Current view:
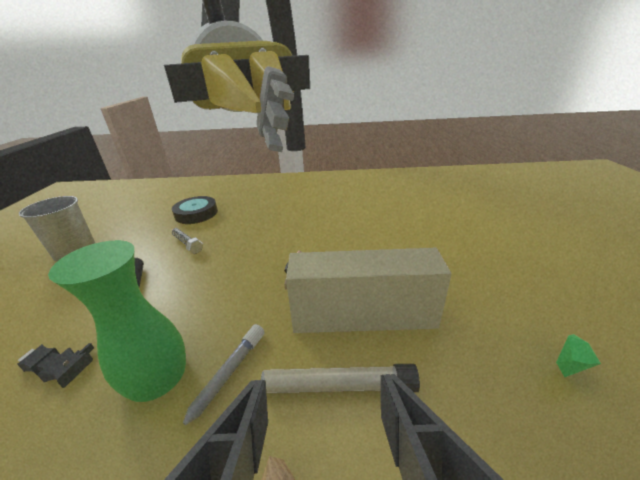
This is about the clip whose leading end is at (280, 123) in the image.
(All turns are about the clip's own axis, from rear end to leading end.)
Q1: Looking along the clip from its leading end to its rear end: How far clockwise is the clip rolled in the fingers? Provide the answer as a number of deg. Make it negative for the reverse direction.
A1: +17
